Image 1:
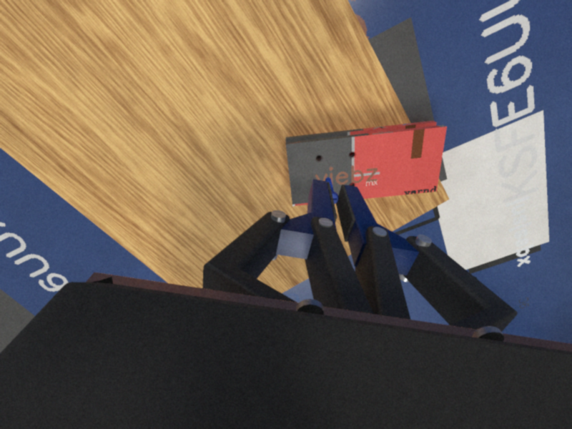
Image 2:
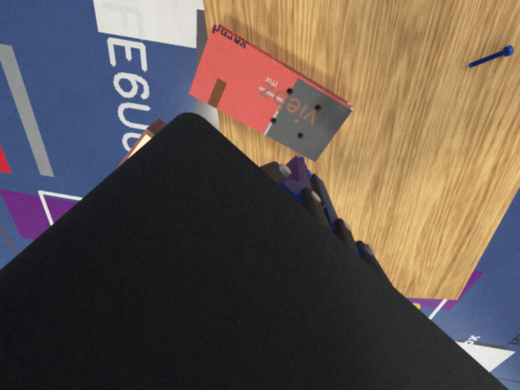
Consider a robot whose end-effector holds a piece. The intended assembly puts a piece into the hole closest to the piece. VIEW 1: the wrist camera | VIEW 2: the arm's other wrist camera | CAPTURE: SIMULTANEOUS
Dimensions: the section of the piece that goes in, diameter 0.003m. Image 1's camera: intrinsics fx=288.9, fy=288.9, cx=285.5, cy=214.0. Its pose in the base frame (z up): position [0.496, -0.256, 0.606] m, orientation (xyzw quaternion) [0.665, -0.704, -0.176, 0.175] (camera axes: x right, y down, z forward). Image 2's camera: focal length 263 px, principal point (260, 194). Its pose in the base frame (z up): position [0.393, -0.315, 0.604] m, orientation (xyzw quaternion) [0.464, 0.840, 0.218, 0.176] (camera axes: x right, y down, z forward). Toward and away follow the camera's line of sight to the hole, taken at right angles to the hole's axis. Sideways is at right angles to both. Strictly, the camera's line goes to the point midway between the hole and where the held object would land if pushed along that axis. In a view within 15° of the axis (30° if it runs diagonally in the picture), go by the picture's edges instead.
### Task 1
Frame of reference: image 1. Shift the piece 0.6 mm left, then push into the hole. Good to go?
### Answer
No. Swing the piece's rear end 3 deg right, pivoting on its tip. Then make that move, and slide it straight in.
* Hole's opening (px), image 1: (319, 158)
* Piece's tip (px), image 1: (328, 179)
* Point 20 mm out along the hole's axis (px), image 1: (323, 169)
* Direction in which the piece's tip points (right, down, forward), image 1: [0.03, -0.52, 0.85]
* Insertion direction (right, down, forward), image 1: [-0.01, -0.48, 0.88]
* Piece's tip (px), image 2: (301, 159)
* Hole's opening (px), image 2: (300, 135)
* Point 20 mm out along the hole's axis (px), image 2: (301, 147)
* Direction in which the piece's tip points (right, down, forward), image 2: [0.03, -0.52, 0.85]
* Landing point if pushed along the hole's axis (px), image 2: (299, 136)
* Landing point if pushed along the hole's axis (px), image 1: (319, 157)
